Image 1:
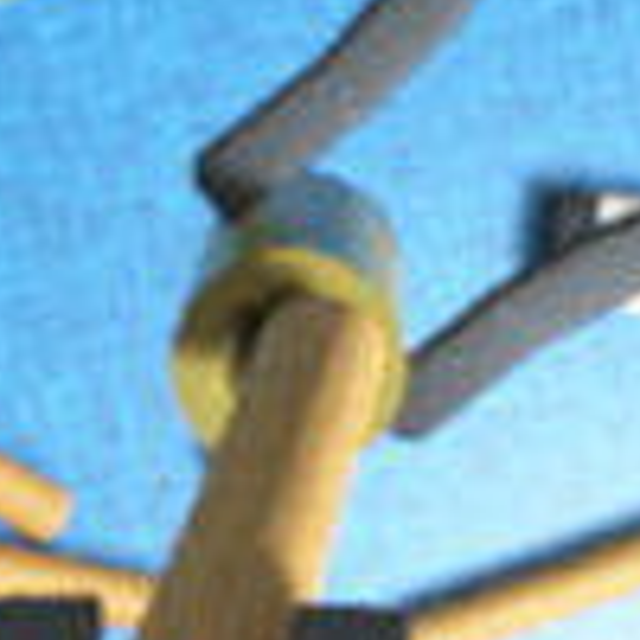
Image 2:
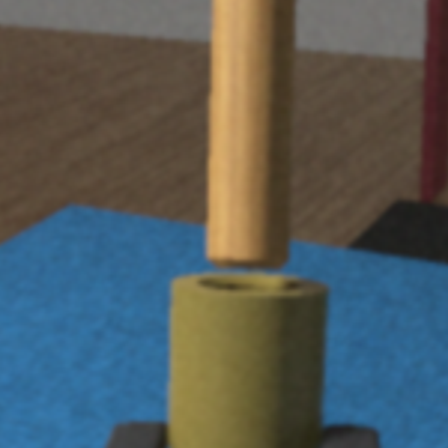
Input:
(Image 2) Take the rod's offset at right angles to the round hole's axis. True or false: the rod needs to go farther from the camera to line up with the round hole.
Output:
True
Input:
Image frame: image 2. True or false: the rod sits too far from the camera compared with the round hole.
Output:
False
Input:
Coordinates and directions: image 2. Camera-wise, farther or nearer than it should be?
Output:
Nearer
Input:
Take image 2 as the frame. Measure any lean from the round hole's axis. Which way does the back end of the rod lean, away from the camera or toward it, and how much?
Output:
Away from the camera, 7.5 degrees.
